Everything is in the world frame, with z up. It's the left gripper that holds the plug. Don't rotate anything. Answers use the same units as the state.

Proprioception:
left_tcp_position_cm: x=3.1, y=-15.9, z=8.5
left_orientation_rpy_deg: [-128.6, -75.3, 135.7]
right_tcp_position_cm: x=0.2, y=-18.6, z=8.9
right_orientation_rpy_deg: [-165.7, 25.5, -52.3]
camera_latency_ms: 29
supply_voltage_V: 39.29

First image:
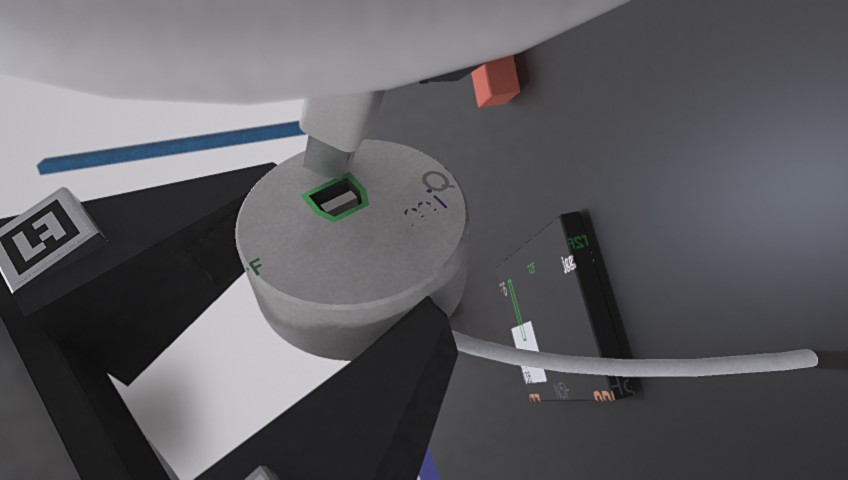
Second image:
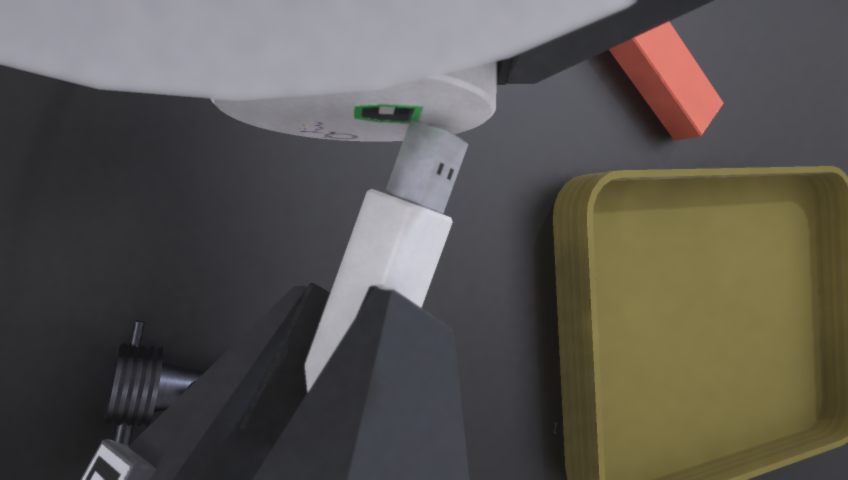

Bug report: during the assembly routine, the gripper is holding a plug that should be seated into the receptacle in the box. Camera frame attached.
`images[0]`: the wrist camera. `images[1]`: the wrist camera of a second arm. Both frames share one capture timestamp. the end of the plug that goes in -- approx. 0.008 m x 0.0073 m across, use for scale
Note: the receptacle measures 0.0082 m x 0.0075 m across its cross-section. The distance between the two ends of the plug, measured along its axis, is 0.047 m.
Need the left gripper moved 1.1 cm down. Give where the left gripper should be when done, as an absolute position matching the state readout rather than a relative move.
x=3.1, y=-15.9, z=7.4
